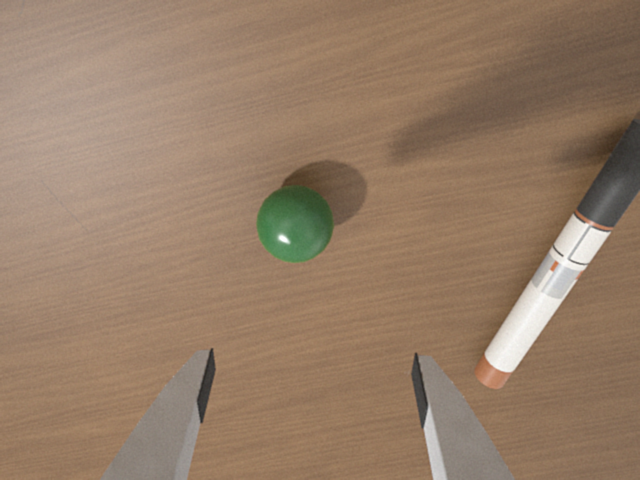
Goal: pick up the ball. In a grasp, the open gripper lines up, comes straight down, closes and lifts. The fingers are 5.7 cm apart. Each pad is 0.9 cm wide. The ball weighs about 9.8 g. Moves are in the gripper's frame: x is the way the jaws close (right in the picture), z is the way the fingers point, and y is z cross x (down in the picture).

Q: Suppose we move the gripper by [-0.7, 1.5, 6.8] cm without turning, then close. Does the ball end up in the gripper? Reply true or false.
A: false
